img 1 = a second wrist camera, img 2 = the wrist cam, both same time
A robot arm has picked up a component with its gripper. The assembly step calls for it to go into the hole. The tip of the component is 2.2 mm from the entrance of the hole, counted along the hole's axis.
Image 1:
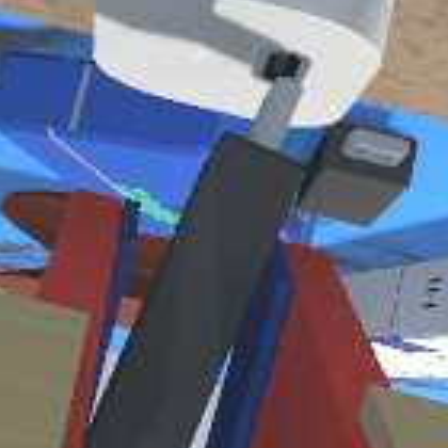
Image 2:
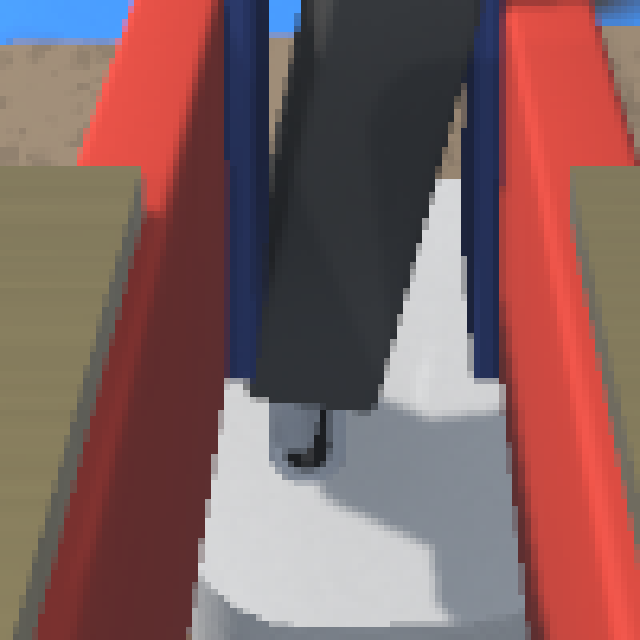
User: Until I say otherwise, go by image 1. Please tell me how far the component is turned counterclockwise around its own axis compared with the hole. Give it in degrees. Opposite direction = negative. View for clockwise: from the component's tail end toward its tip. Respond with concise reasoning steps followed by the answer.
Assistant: Across its tip, its midline runs from (271, 84) to (297, 96)
Matched to the hole, that would run from (271, 85) to (297, 96)
So it's rolled about 2° clockwise
So: -2

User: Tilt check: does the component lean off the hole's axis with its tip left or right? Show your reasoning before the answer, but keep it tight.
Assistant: Tip at (284, 90)
30 mm back along its center line: (147, 411)
If it were straight, that would be at (207, 431)
The difference has a component of 62.6 px left
At about 12.16 px/mm, that's 62.6 / 12.16 = 5.1 mm
Its tail end leans asin(5.1 / 30) = 10° that way, so its tip points right
So: right

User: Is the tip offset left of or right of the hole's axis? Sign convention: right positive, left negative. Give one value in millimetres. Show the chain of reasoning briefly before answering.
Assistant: Tip at (284, 90), hole at (281, 67)
Gap along the axis ≈ 2.2 mm
Pushed straight in, it lands at (290, 67)
Its miss has a component of 8.6 px right
Scale that way ≈ 11.42 px/mm
Offset = 8.6 / 11.42 = 0.8 mm
So: 0.8

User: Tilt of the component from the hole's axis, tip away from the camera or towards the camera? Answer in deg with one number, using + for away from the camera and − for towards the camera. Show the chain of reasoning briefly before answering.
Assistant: If it were straight, the component would be seen about 72° from end-on
It's seen about 72° from end-on
Its tail end leans 72 - 72 = 0°
So: 0
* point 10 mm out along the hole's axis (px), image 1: (256, 175)
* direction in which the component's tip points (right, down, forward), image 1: [0.39, -0.90, 0.21]
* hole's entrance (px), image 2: (307, 408)
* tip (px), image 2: (294, 395)
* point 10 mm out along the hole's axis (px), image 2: (303, 299)
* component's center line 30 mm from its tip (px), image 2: (379, 32)
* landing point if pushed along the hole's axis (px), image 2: (295, 418)
